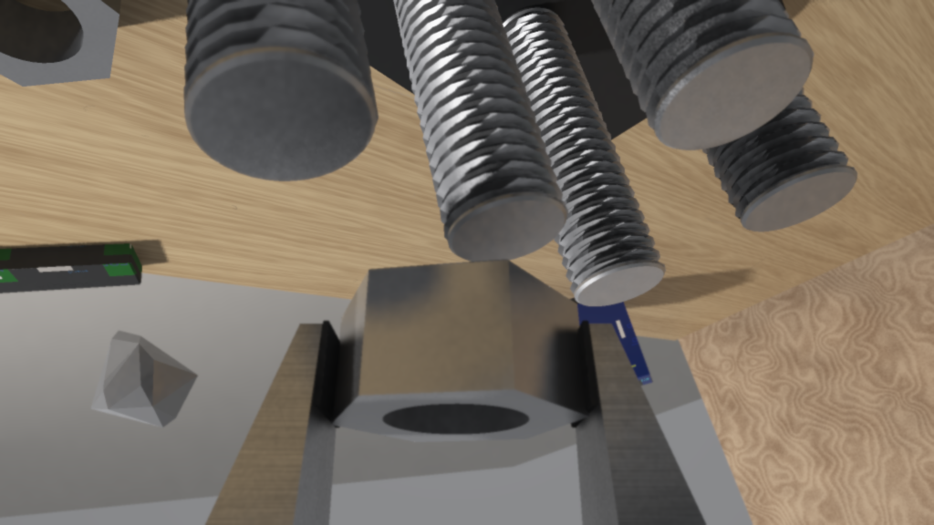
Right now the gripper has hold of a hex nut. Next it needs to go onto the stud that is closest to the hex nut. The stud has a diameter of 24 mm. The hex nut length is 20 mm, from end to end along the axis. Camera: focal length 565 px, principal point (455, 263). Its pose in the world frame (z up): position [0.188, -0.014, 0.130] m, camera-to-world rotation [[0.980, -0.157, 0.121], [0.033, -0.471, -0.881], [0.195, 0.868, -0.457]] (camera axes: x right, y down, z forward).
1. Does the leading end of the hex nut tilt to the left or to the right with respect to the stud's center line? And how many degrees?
Right, 11°
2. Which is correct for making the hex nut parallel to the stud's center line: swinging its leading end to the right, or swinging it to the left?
Left
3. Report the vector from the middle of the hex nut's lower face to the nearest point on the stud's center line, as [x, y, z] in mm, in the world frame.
[12.1, 5.9, 0.0]
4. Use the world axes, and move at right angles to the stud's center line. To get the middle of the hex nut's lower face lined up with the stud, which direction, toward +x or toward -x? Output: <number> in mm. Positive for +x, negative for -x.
12.1
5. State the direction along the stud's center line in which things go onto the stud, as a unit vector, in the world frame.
[0.00, 0.00, -1.00]
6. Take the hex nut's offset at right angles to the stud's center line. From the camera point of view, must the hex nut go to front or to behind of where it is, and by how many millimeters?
To front, 3.6 mm
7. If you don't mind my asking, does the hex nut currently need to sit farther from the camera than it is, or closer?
closer
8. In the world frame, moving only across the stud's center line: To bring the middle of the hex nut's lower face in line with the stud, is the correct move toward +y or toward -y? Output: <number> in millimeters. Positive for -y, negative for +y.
-5.9
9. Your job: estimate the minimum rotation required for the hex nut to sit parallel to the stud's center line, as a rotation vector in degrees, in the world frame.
[-1, 11, 0]
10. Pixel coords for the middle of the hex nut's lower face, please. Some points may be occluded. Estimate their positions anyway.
(455, 309)
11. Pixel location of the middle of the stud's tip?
(508, 234)
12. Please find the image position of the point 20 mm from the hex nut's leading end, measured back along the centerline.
(455, 418)
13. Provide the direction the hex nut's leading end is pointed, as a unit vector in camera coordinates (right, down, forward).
[0.00, -0.89, 0.46]
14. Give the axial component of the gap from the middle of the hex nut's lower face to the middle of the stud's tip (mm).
10.9 mm
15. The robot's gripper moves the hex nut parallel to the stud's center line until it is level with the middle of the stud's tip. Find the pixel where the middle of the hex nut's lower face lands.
(445, 259)
